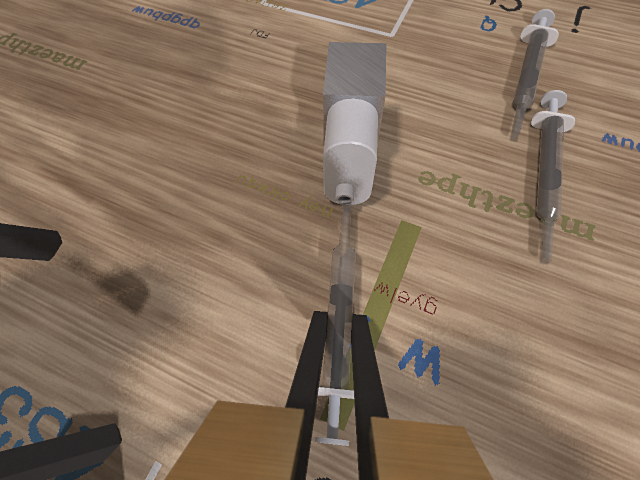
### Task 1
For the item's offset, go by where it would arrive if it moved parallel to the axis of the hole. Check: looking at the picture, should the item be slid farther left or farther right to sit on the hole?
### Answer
Farther left

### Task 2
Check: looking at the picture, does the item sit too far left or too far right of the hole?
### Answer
Too far right

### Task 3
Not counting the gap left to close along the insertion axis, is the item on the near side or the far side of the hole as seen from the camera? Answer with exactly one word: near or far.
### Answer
far

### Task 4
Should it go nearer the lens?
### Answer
Yes

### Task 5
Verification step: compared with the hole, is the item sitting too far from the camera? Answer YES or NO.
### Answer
YES
